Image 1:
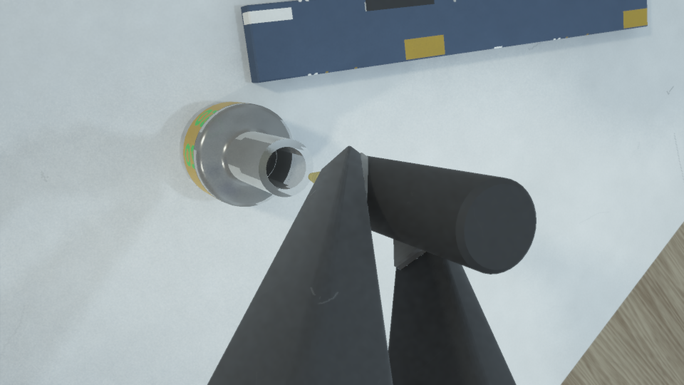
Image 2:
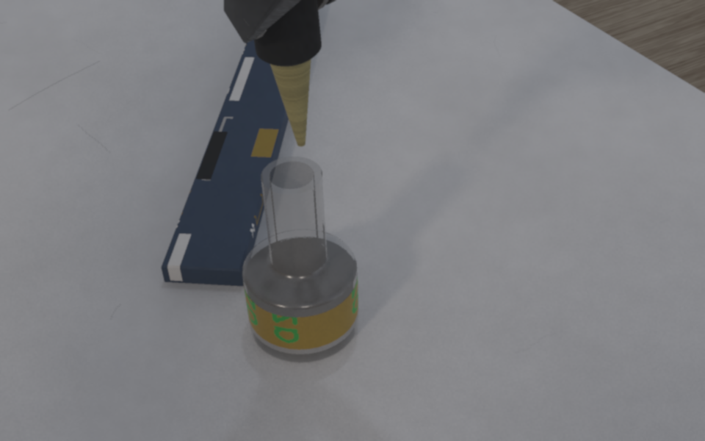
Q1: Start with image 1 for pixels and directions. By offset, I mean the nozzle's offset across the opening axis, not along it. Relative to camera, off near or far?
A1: Far
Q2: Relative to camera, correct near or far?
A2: Near
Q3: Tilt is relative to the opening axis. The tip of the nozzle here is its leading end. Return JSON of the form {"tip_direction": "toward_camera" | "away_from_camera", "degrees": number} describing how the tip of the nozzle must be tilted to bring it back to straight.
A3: {"tip_direction": "toward_camera", "degrees": 3}
